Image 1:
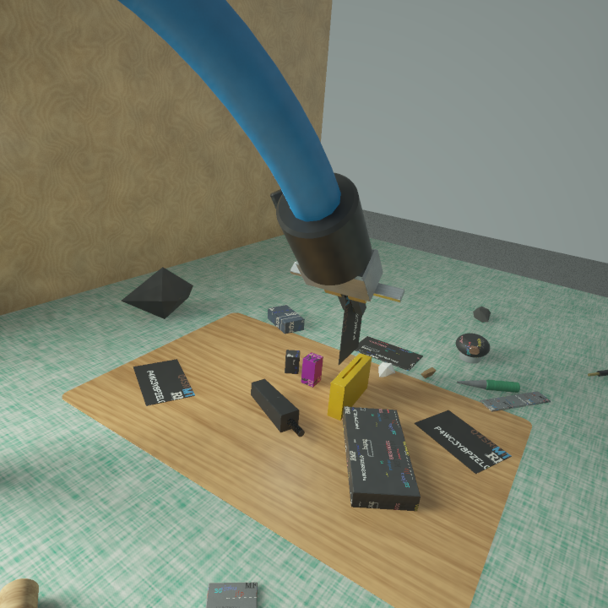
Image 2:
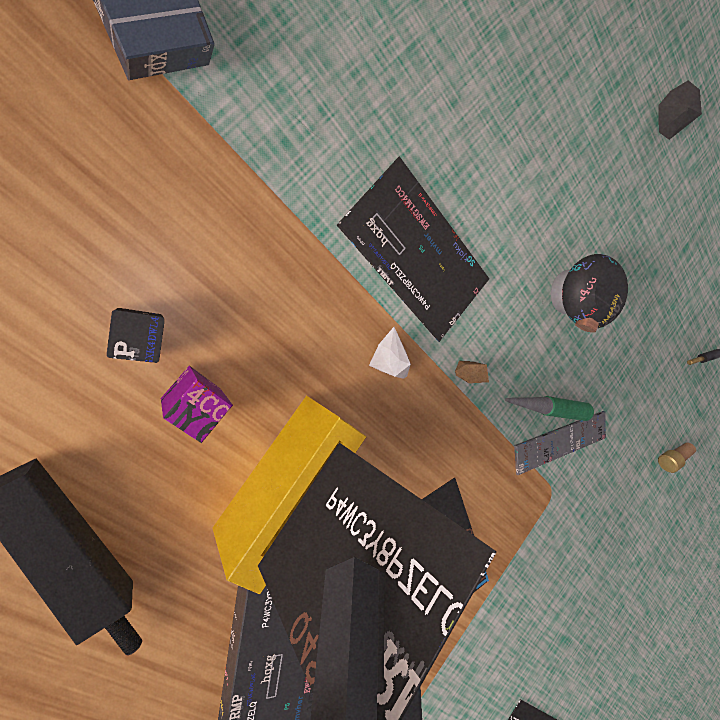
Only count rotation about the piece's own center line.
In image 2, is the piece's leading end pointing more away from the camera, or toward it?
Away
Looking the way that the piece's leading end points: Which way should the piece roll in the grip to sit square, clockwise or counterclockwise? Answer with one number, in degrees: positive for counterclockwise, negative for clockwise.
0
